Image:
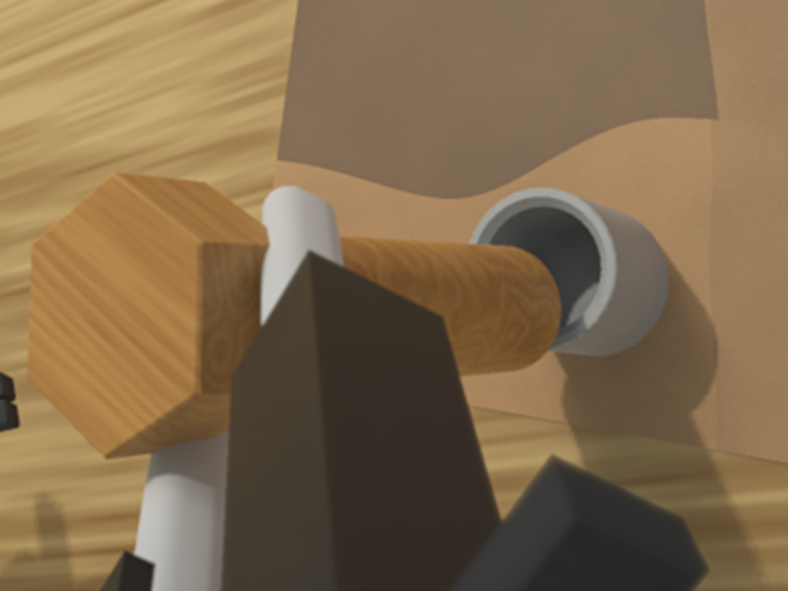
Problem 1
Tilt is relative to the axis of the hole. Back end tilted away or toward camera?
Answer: away
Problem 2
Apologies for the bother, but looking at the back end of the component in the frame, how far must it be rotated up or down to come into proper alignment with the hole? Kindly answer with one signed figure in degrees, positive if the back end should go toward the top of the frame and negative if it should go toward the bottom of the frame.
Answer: +5°
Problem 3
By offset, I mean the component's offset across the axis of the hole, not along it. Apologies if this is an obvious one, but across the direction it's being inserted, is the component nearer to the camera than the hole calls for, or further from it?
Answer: further
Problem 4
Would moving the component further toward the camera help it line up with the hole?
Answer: Yes
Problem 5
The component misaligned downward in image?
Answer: Yes
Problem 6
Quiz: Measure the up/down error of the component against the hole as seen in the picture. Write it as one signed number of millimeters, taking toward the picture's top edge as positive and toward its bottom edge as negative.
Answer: -10 mm
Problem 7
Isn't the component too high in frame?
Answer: No
